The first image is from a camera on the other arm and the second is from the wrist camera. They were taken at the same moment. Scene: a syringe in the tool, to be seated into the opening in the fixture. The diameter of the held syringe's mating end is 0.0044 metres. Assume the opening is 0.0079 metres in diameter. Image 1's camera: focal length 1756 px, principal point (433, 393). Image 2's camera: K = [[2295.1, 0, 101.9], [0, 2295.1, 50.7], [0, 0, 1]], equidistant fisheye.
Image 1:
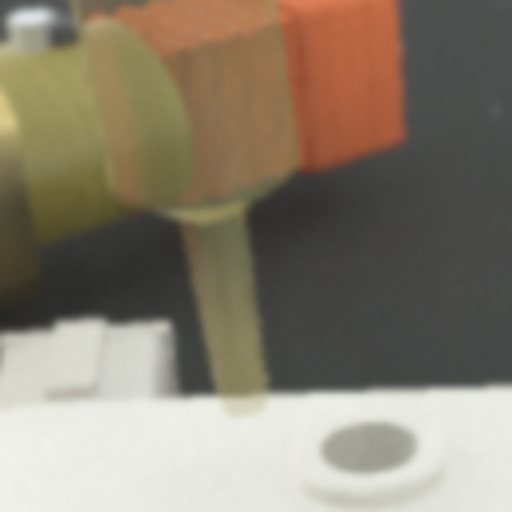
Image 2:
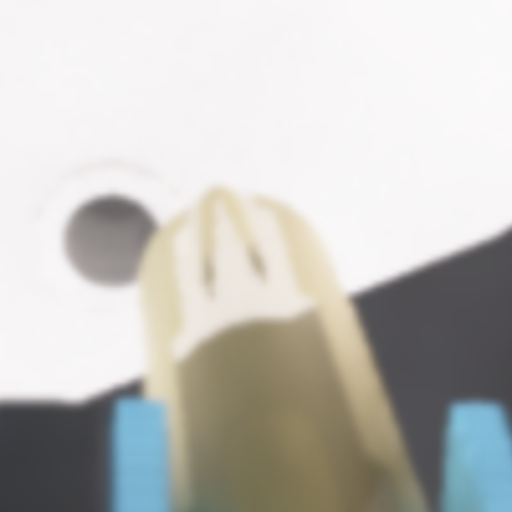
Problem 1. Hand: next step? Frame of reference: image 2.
Swing the syringe's back end 3° away from the camera, pivoting on its tip. Shift the syringe 8.2 mm left and 4.1 mm away from the camera. Then slide it straight in.
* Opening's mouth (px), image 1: (369, 447)
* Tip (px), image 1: (245, 405)
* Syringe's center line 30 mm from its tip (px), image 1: (179, 27)
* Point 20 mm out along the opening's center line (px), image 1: (352, 209)
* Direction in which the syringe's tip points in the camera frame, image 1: [0.09, 0.85, 0.52]
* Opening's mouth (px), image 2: (112, 241)
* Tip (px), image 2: (219, 207)
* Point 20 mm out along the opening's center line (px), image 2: (108, 338)
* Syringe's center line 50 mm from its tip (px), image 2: (276, 459)
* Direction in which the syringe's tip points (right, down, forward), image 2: [-0.01, -0.21, 0.98]
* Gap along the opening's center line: 4.6 mm
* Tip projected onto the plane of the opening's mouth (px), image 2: (217, 188)
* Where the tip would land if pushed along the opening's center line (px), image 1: (251, 456)
